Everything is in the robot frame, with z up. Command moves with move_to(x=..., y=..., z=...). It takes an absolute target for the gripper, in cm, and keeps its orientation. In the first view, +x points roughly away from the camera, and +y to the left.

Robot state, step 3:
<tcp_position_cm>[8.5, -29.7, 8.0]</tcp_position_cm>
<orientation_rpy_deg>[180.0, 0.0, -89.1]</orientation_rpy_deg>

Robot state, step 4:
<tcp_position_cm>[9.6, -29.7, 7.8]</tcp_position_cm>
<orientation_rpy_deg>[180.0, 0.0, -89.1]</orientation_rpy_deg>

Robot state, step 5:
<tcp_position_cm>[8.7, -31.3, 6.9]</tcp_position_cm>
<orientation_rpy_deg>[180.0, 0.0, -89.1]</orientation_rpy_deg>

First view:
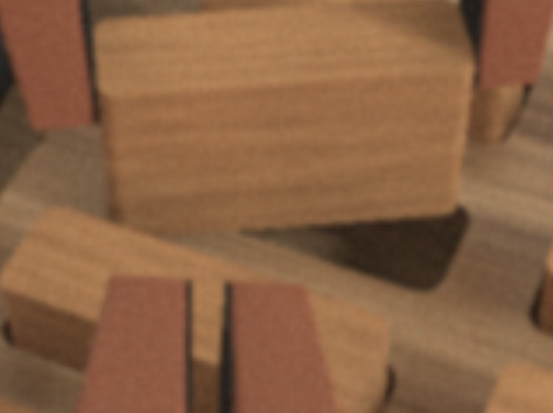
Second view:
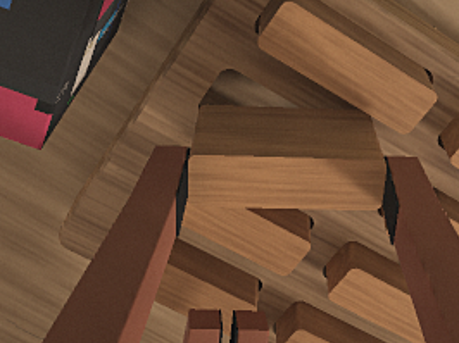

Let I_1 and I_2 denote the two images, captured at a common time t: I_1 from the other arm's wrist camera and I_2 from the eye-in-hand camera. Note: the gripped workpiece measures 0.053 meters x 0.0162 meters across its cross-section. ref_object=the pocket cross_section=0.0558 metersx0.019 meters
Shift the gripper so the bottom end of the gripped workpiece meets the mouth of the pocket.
move_to(x=8.6, y=-31.4, z=6.8)
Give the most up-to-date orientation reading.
[180.0, 0.0, -89.1]
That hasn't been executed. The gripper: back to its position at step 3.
move_to(x=8.5, y=-29.7, z=8.0)
